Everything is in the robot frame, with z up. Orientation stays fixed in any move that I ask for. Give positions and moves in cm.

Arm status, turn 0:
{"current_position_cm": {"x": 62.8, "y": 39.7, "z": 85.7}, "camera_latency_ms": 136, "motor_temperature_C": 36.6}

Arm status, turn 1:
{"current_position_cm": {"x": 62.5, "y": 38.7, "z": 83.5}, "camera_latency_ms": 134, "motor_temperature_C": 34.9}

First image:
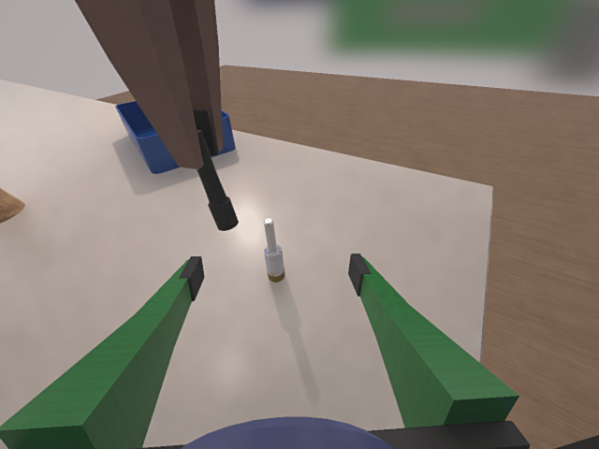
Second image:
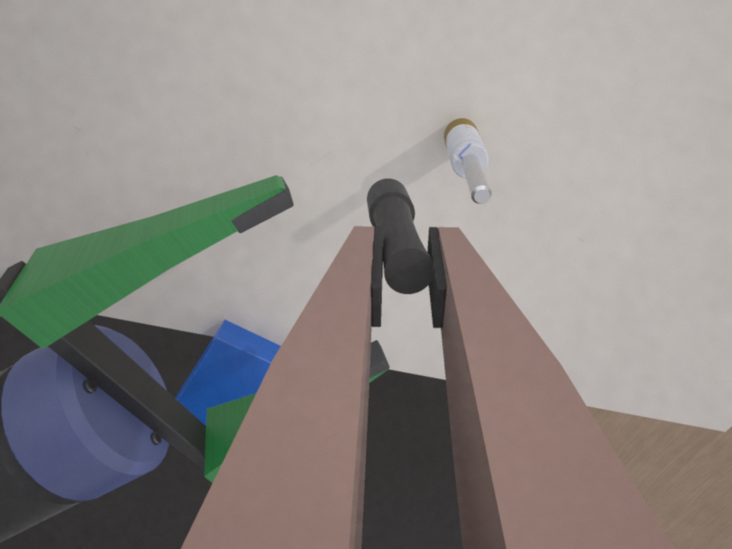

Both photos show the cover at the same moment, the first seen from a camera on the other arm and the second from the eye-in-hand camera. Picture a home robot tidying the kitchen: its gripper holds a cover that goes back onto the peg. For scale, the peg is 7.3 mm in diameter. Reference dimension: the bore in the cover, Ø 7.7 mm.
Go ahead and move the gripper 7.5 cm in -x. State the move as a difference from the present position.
{"x": -7.5, "y": 0.0, "z": 0.0}
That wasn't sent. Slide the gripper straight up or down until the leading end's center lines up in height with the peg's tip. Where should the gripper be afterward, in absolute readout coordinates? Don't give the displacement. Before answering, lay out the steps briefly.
Now at {"x": 62.5, "y": 38.7, "z": 83.5}
Move by {"x": 0.0, "y": 0.0, "z": -2.2}
x: 62.5 + 0.0 = 62.5
y: 38.7 + 0.0 = 38.7
z: 83.5 - 2.2 = 81.3
Answer: {"x": 62.5, "y": 38.7, "z": 81.3}
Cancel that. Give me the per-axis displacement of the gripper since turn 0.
{"x": -0.3, "y": -1.0, "z": -2.2}
